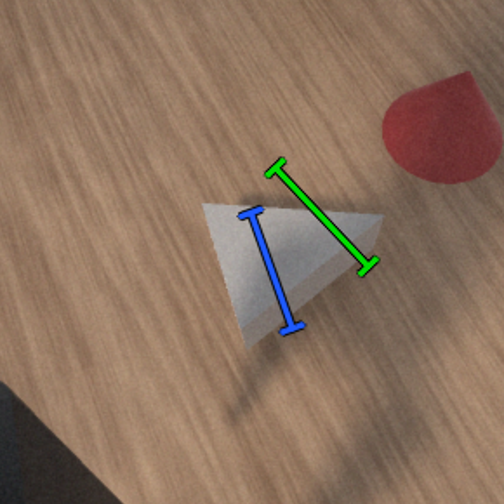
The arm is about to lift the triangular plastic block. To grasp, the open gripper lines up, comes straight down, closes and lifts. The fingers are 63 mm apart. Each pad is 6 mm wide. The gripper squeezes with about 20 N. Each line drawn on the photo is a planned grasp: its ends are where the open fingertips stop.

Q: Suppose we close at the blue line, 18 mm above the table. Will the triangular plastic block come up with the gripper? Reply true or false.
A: true
